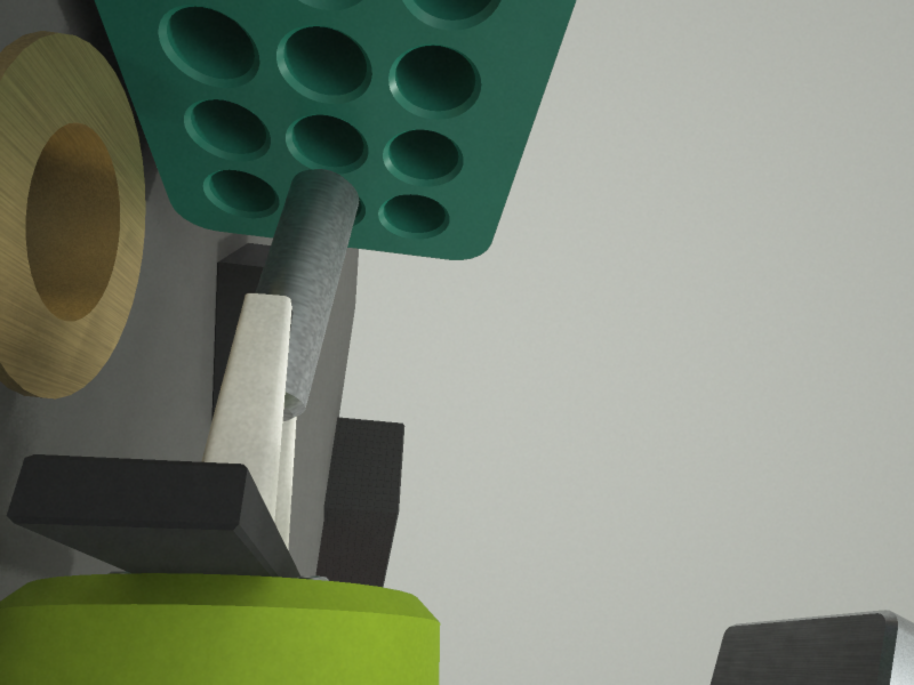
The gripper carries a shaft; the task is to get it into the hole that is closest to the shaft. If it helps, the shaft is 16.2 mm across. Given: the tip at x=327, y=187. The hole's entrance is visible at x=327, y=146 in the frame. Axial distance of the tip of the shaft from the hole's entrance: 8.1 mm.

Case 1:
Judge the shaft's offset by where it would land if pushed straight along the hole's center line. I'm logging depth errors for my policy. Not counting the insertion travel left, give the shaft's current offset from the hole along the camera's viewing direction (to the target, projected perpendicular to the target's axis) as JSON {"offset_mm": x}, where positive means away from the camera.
{"offset_mm": 5}
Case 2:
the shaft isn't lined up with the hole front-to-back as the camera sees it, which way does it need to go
forward, toward the camera
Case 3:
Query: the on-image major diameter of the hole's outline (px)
74
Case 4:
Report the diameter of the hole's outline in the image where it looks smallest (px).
49
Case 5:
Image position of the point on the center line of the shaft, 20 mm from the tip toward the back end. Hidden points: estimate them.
x=307, y=254
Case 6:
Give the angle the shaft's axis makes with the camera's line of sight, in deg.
51.4
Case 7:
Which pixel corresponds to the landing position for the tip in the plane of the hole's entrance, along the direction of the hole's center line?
x=331, y=161
